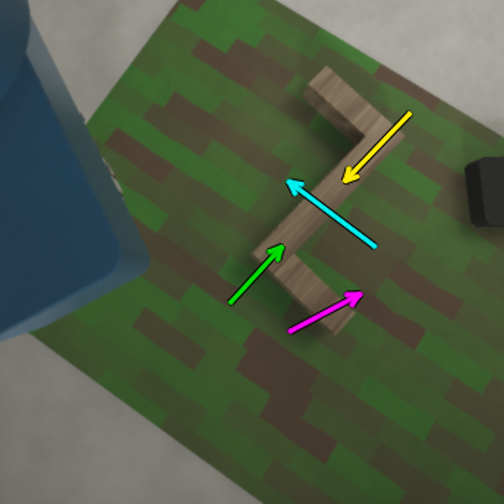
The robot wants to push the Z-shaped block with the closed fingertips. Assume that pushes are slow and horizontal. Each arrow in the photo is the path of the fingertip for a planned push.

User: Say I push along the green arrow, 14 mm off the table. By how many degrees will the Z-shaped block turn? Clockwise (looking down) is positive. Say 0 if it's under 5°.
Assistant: 0
